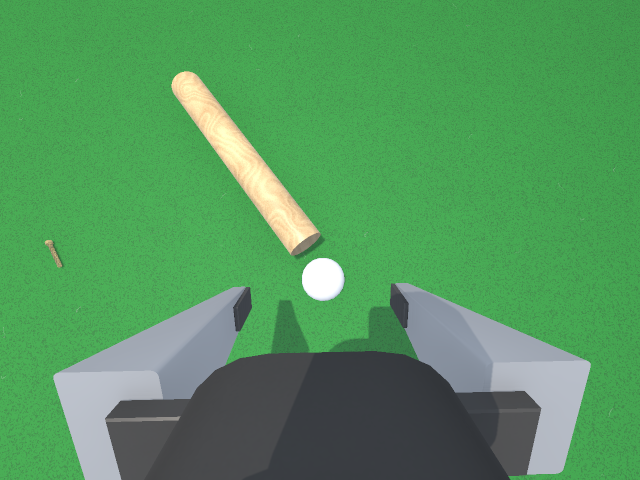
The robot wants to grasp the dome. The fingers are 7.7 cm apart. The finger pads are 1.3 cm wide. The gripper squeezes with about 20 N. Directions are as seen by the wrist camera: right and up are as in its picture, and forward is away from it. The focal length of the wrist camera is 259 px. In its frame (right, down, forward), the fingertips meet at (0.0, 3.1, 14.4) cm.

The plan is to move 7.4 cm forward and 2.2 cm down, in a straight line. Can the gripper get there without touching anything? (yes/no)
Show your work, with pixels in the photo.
Path of the gripper's tip: (320, 295) to (320, 302)
Height above the table: 6.5 cm to -1.2 cm
After 6.2 cm, a finger hits the table at (370, 307).
Answer: no
